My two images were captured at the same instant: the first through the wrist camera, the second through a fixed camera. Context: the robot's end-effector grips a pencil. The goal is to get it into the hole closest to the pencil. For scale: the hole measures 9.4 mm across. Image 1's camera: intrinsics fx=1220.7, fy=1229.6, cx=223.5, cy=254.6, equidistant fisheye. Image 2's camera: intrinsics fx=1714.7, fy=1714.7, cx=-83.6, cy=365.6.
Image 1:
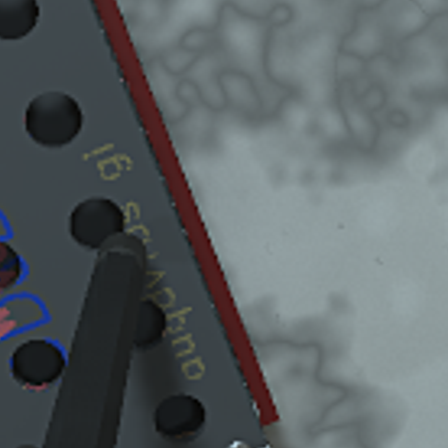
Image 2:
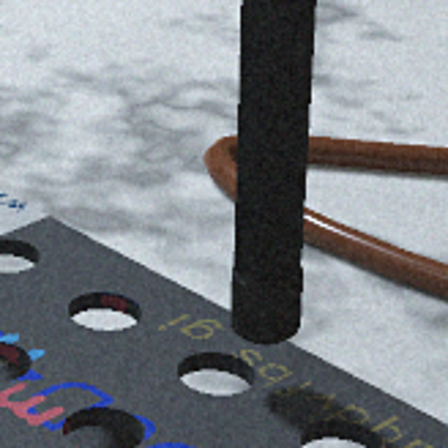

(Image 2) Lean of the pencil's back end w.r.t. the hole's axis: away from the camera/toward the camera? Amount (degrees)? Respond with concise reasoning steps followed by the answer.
If it were straight, the pencil would be seen about 59° from end-on
It's seen about 54° from end-on
Its back end leans 59 - 54 = 5° toward the camera, so its leading end points away from the camera
So: 5° toward
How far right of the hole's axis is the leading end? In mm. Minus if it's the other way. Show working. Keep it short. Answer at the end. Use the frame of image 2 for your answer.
Leading end at (265, 329), hole at (216, 373)
Gap along the axis ≈ 7.0 mm
Pushed straight in, it lands at (258, 380)
Its miss has a component of 42.7 px right
Scale that way ≈ 8.52 px/mm
Offset = 42.7 / 8.52 = 5.0 mm
So: 5.0
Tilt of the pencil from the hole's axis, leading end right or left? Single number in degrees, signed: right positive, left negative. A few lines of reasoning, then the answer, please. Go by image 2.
Leading end at (265, 329)
30 mm back along its center line: (274, 102)
If it were straight, that would be at (296, 91)
The difference has a component of 20.0 px left
At about 9.53 px/mm, that's 20.0 / 9.53 = 2.1 mm
Its back end leans asin(2.1 / 30) = 4° that way, so its leading end points right
So: 4
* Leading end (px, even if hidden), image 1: (123, 254)
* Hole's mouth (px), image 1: (97, 225)
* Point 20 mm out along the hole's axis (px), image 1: (99, 259)
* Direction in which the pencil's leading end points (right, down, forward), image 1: [0.00, -0.33, 0.94]
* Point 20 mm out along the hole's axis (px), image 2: (233, 225)
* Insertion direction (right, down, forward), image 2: [0.00, 0.84, 0.54]
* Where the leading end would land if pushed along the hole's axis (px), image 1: (122, 242)
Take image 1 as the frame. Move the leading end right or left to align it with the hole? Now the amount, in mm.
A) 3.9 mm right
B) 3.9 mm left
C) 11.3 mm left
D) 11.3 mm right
B
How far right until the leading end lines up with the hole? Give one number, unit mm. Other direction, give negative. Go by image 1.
-3.9
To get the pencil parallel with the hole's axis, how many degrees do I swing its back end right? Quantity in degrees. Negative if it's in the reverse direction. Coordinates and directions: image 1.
7
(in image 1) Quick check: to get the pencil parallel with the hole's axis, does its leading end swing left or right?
Left
